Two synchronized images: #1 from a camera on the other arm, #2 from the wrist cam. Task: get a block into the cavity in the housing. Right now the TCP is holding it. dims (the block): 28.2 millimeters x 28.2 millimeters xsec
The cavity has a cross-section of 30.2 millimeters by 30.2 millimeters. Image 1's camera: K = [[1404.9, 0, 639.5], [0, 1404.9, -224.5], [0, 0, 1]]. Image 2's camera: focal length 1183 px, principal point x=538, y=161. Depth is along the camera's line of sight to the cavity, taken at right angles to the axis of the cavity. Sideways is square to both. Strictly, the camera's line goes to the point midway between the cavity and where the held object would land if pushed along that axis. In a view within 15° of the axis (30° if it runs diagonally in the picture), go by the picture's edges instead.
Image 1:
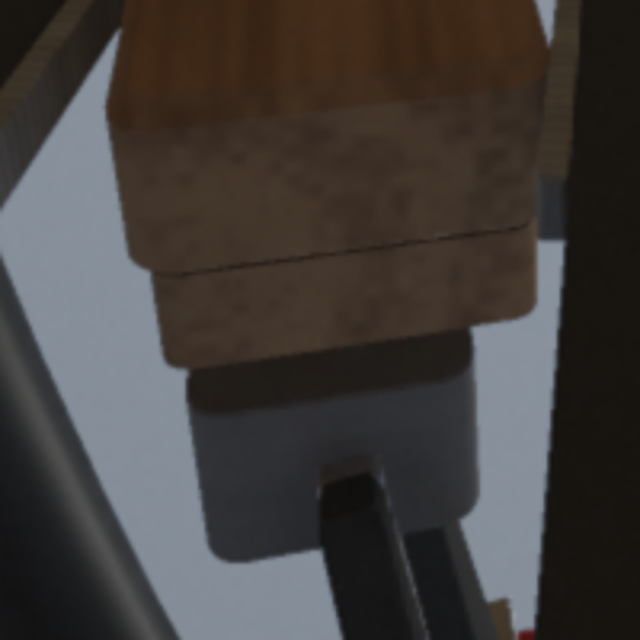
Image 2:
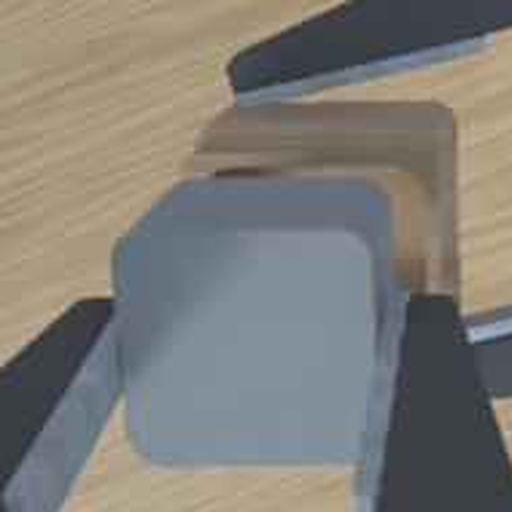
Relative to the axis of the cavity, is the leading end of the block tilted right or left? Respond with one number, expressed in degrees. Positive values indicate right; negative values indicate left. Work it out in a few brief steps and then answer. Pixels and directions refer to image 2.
Leading end at x=282, y=285
20 mm back along its center line: x=249, y=349
If it were straight, that would be at x=248, y=349
The difference has a component of 0.5 px right
At about 9.28 px/mm, that's 0.5 / 9.28 = 0.1 mm
Its tail end leans asin(0.1 / 20) = 0° that way
Answer: 0
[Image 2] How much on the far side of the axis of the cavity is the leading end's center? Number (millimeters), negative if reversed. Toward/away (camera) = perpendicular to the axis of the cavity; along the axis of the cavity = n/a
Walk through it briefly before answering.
Image 2: leading end at x=282, y=285, cavity at x=315, y=274
Image 1: leading end at x=329, y=293, cavity at x=349, y=217
Let g be the gap along the axis, d the offset away from image 2's camera, and s the offset to the right in image 2
s ≈ -3.1 mm
In image 2 it looks 2.9 mm out along the axis: 0.37 g + 0.93 d + 0.02 s = 2.9
In image 1 it looks 7.4 mm out along the axis: 0.76 g - 0.29 d + 0.58 s = 7.4
Solving: g = 11.6 mm, d = -1.4 mm
Answer: -1.4
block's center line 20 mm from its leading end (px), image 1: x=342, y=431
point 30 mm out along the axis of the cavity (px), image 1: x=366, y=433
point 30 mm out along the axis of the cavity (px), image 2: x=273, y=365
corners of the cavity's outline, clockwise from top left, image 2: x=194, y=167, x=424, y=165, x=429, y=376, x=210, y=379
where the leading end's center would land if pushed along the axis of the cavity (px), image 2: x=297, y=256
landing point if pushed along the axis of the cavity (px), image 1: x=322, y=206
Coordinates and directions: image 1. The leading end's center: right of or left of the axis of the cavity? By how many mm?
left, 2.6 mm
